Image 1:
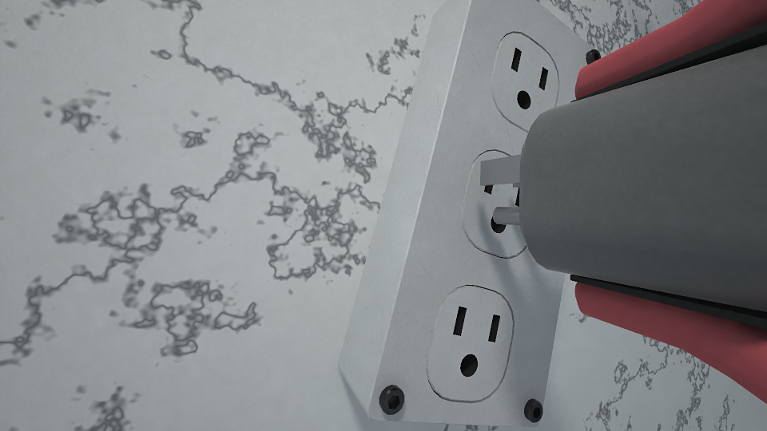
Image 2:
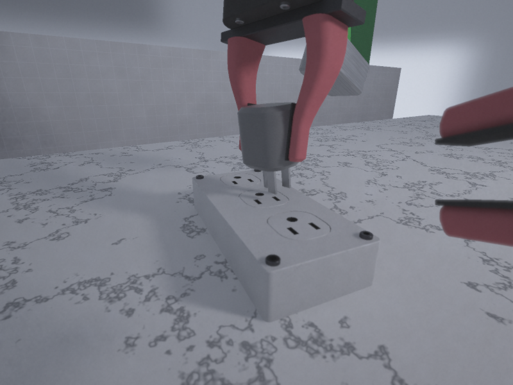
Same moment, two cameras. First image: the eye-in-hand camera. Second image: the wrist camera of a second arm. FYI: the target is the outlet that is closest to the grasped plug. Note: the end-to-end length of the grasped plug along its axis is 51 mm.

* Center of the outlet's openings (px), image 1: (502, 204)
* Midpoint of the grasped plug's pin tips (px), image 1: (497, 193)
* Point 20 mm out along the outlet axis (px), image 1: (568, 198)
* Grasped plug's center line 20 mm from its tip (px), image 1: (574, 190)
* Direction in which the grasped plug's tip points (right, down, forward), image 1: [-0.47, -0.02, 0.88]
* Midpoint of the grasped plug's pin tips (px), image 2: (274, 188)
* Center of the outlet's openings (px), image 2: (263, 197)
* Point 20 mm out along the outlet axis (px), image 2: (263, 167)
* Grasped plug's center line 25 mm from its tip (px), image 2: (271, 150)
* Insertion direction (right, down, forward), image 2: [-0.01, 0.94, 0.35]
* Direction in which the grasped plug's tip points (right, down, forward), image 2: [0.09, 0.93, 0.36]
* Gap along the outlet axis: 5.0 mm
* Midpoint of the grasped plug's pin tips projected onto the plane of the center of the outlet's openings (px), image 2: (273, 195)
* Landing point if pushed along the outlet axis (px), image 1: (484, 195)
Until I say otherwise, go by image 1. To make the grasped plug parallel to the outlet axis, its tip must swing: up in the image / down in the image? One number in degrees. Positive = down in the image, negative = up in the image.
+3.8
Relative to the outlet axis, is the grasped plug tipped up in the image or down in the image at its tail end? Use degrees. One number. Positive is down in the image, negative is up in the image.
+3.8
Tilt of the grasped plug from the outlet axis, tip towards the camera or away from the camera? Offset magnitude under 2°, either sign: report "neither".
Towards
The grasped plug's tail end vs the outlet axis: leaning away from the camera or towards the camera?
Away
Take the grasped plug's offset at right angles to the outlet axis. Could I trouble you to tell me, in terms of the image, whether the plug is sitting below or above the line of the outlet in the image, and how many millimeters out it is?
Above, 3.1 mm
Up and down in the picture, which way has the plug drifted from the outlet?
Up
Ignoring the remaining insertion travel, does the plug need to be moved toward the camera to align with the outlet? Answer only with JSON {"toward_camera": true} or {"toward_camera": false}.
{"toward_camera": false}
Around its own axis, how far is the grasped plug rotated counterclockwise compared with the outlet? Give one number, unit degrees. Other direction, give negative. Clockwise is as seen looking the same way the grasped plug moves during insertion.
+17.6
